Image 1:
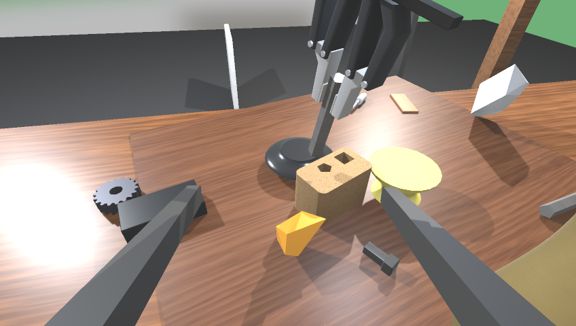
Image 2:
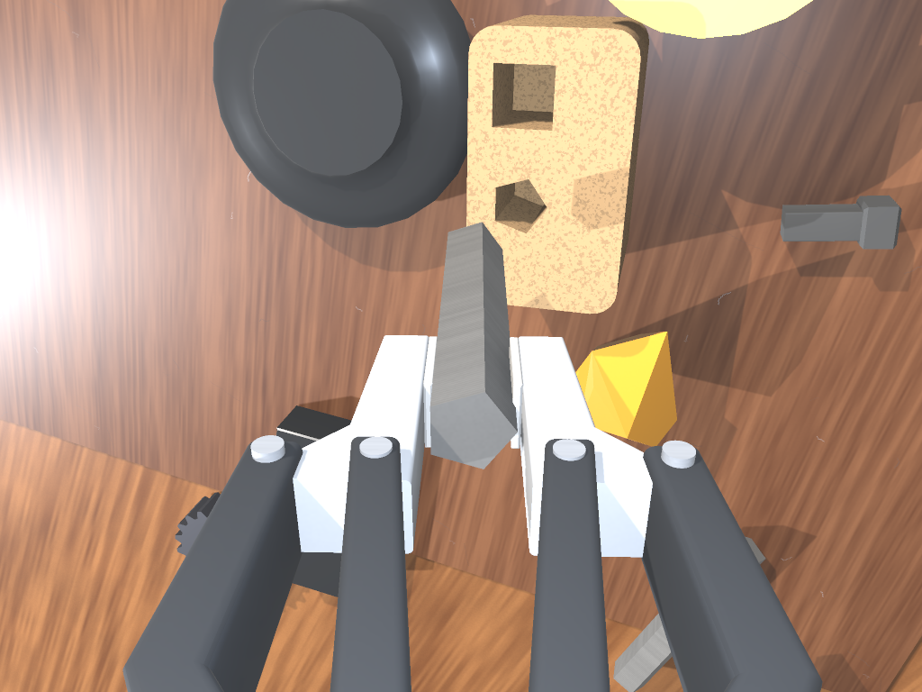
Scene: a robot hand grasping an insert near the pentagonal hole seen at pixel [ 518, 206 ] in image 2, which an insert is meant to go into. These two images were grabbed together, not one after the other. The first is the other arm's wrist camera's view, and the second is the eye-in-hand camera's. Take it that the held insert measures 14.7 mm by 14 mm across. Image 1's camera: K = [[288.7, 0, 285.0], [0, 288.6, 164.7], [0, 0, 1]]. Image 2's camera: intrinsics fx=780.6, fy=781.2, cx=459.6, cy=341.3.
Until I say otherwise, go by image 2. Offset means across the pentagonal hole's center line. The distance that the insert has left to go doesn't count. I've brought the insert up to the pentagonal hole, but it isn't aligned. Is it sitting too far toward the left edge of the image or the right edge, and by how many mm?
The left edge, 8.3 mm
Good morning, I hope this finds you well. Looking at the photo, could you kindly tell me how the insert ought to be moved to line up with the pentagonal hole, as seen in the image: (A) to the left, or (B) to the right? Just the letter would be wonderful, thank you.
B
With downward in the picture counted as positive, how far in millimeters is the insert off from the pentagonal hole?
+7.0 mm
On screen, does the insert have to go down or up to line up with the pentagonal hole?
Up
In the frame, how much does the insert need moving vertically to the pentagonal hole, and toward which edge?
7.0 mm, toward the top edge
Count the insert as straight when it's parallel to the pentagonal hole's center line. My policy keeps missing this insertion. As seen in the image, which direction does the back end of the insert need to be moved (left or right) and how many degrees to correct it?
Left, 14 degrees
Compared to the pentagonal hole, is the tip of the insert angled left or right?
Left.
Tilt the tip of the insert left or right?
Right
